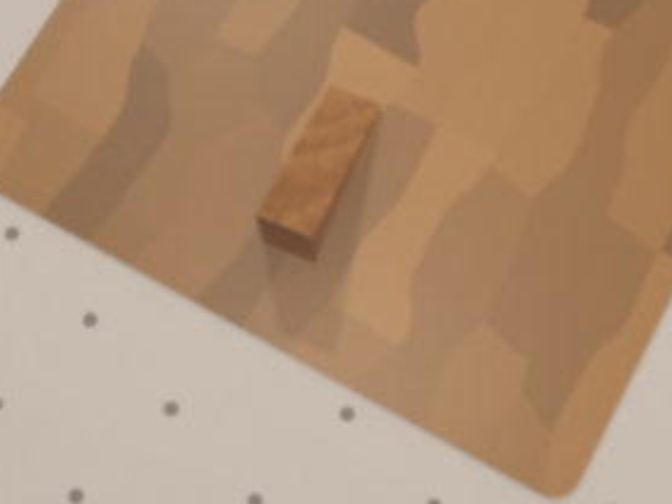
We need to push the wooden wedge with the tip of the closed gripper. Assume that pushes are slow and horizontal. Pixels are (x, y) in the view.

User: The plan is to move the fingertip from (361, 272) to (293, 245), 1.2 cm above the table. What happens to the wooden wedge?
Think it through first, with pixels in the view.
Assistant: In the view, it goes mostly left.
The center of mass is at (312, 186).
The push's line passes below the center of mass.
Pushing left, below the center of mass, turns it clockwise.
Answer: It slides, and turns clockwise by about 15° (seen from above).
